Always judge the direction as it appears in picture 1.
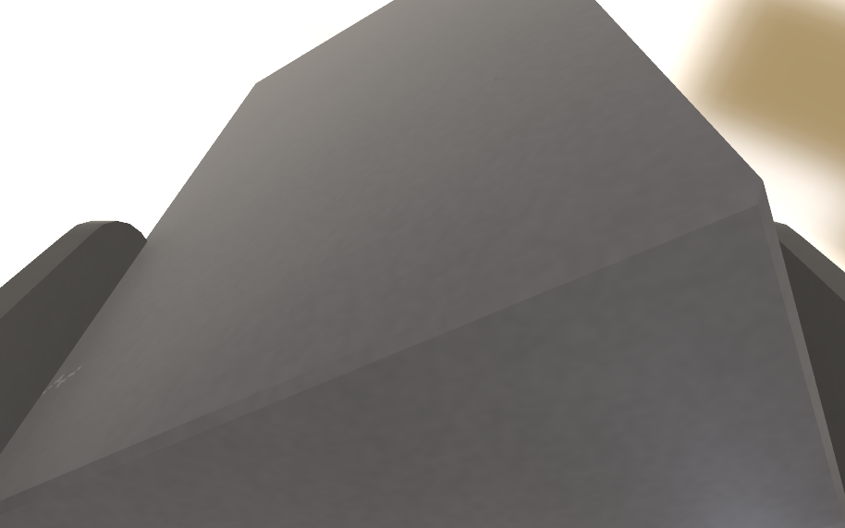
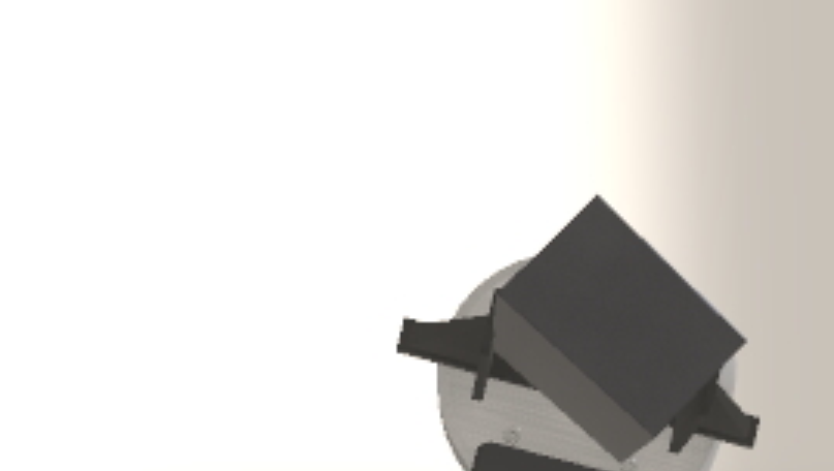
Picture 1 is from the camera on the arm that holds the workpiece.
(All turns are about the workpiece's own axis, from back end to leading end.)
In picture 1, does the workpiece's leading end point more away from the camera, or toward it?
Away
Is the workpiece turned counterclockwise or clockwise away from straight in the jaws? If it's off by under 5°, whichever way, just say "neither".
Counterclockwise
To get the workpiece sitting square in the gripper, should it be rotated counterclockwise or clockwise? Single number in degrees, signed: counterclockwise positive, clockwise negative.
-29
